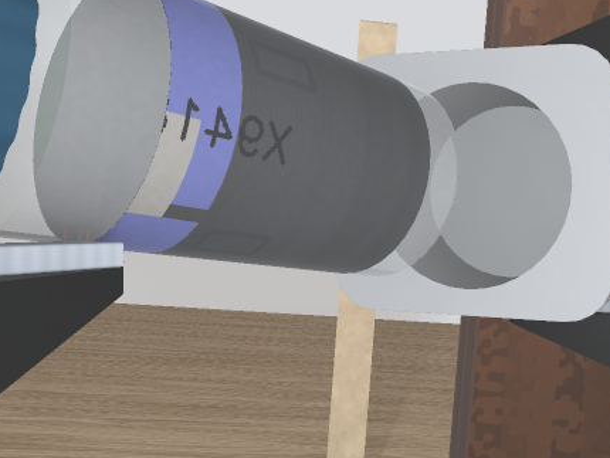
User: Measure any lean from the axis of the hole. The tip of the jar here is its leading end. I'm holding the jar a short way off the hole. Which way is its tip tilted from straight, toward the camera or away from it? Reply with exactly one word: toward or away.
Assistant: toward

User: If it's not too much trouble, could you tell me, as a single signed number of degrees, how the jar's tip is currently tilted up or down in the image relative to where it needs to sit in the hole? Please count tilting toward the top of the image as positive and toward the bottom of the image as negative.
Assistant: -4.9°

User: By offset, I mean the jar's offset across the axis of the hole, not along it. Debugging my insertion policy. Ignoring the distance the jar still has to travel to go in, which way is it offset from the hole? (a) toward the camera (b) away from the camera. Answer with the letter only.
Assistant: b

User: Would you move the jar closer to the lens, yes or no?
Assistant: Yes

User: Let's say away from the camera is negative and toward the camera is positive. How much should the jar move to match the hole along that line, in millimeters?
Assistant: +7.0 mm
